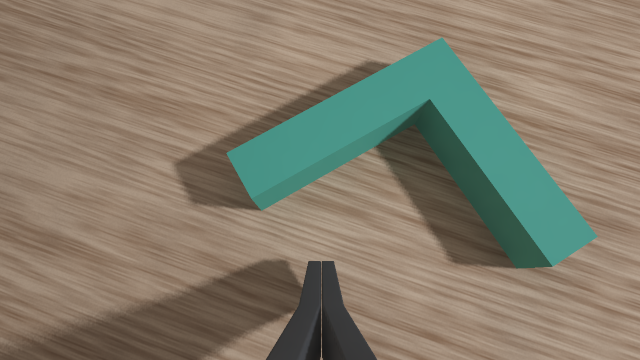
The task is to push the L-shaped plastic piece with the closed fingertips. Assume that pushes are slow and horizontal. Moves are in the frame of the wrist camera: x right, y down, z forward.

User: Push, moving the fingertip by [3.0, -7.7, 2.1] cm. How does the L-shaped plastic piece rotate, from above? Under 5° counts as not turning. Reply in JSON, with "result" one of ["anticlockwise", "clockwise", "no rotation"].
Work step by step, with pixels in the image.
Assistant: The push goes from [321, 283] to [390, 93].
In the image, it goes mostly up.
The center of mass is at [410, 145].
The push's line passes left of the center of mass.
Pushing up, left of the center of mass, turns it clockwise.
Answer: {"result": "clockwise"}

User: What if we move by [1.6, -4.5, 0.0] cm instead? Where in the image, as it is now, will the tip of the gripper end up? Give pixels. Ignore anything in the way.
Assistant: [364, 165]

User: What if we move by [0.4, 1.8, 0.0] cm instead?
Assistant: [331, 330]
